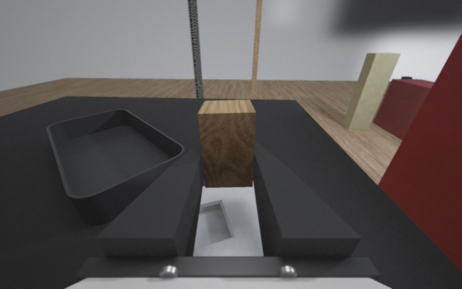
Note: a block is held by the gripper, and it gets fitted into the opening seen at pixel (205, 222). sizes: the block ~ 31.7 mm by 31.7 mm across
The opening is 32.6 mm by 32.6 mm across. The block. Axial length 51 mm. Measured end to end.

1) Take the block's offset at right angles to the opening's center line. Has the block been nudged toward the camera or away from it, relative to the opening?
Away from it

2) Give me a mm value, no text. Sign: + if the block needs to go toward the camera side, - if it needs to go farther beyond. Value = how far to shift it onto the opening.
12.4

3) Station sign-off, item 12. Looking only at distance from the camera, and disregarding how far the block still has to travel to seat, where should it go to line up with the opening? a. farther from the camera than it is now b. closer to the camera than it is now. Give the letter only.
b

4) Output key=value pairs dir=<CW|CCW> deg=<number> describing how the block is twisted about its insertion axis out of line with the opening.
dir=CW deg=17

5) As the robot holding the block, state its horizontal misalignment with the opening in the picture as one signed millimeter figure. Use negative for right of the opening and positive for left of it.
-19.6 mm

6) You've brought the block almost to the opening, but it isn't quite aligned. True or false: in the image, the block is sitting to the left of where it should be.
False

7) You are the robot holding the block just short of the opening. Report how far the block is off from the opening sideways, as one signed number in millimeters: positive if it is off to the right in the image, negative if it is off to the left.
+19.6 mm

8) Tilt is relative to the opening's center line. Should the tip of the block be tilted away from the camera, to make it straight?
Yes

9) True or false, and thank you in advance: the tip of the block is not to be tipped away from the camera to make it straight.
False

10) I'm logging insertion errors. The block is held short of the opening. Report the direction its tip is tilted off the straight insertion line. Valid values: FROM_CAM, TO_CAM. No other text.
TO_CAM
